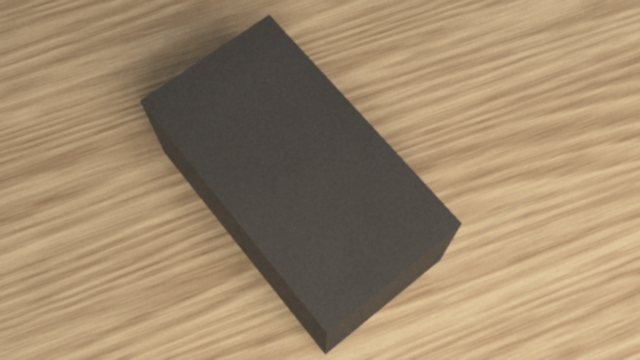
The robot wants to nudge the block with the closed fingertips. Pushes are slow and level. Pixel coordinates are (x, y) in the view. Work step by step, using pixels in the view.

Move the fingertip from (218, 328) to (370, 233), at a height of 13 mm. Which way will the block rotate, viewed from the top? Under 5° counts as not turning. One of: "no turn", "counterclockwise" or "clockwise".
Center of mass: (297, 184)
Looking along the push, its line passes 27 mm right of the center of mass.
Pushing on the right turns it counterclockwise.
Answer: counterclockwise
